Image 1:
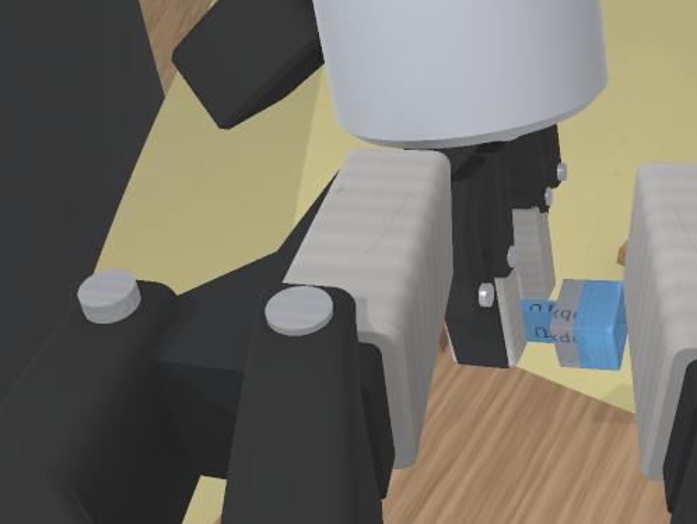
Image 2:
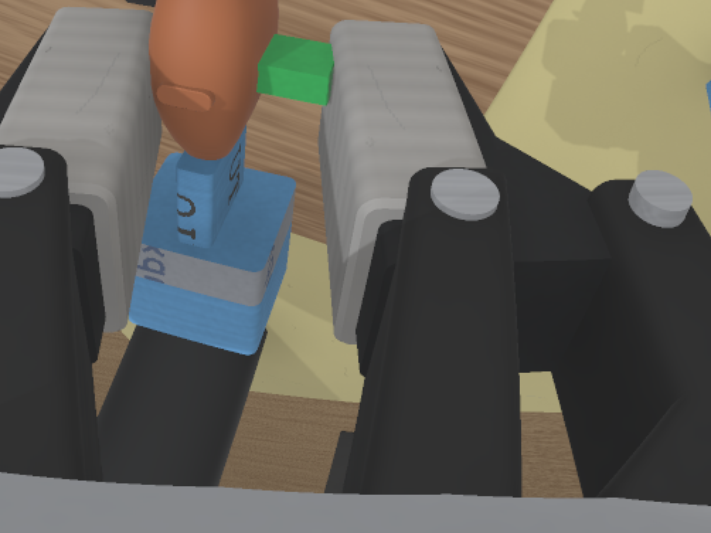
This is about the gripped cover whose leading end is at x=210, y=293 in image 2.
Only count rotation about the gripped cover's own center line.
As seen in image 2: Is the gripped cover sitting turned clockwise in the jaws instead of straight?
Yes
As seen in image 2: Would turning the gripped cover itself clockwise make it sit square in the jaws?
No
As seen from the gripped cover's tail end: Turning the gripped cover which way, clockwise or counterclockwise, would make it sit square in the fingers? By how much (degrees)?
Counterclockwise, 15.2°
